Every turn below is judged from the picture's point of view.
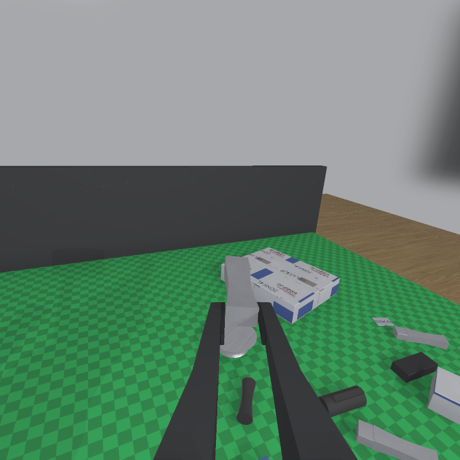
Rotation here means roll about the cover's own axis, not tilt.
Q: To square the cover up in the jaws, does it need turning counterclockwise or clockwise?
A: counterclockwise
